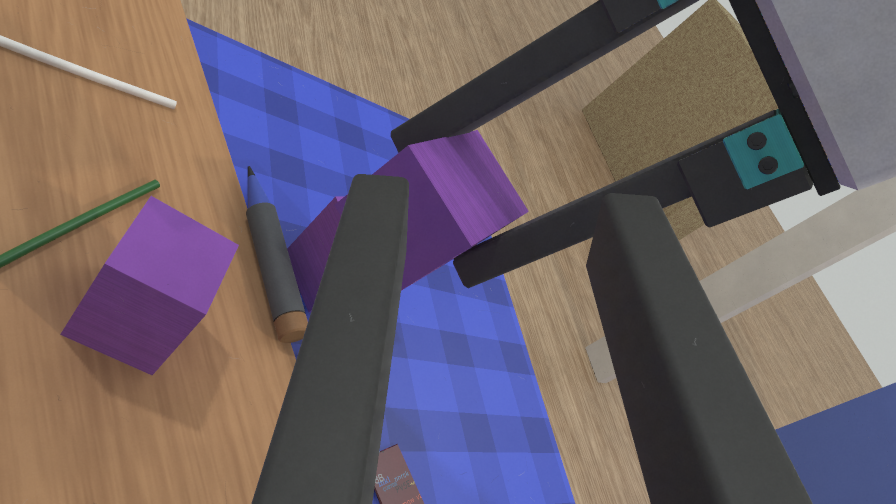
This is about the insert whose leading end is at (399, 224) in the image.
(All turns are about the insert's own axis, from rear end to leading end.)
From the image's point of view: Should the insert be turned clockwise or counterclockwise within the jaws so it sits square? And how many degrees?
7° clockwise
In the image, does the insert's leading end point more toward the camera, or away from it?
Toward
